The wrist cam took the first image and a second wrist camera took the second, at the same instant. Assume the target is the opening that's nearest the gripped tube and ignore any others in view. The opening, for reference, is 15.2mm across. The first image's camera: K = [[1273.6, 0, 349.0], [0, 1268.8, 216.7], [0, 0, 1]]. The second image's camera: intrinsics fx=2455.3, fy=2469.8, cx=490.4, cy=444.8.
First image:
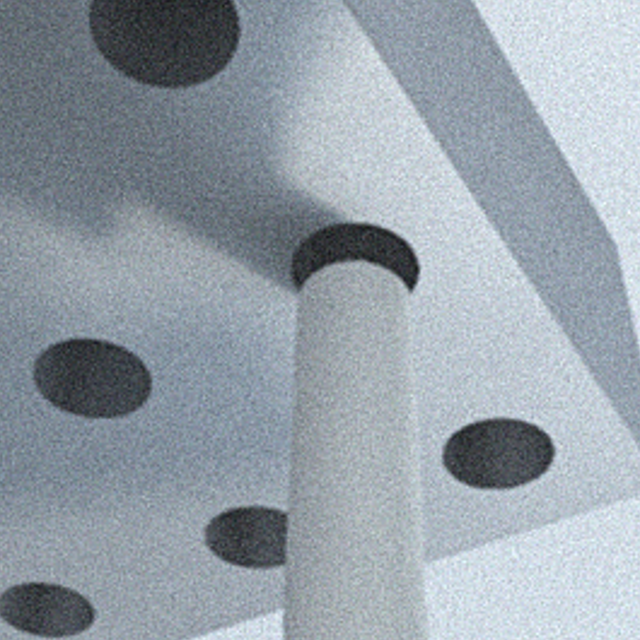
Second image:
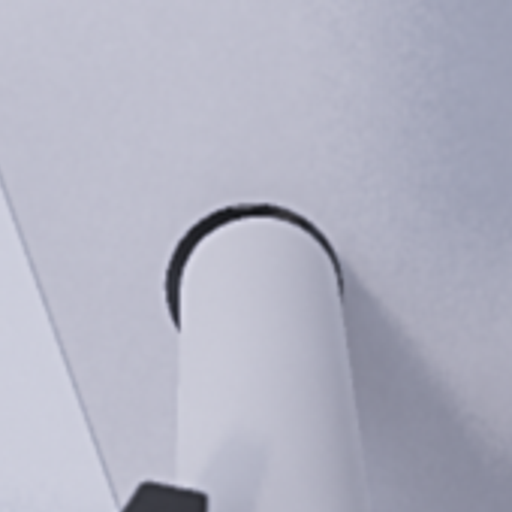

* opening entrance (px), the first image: (355, 271)
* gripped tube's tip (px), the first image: (354, 298)
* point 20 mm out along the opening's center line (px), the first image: (353, 400)
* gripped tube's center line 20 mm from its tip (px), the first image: (354, 432)
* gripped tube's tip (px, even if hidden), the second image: (259, 289)
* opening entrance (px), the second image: (254, 287)
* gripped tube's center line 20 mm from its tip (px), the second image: (264, 376)
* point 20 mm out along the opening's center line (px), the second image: (261, 374)
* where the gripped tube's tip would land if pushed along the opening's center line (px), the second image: (258, 275)
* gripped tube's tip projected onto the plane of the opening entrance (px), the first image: (354, 278)
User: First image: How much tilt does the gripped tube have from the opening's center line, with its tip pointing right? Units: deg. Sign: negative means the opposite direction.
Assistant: -0.7
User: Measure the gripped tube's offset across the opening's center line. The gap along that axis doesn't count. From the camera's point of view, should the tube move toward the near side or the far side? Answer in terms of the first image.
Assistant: Toward the near side.
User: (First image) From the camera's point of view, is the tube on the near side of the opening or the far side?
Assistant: The far side.
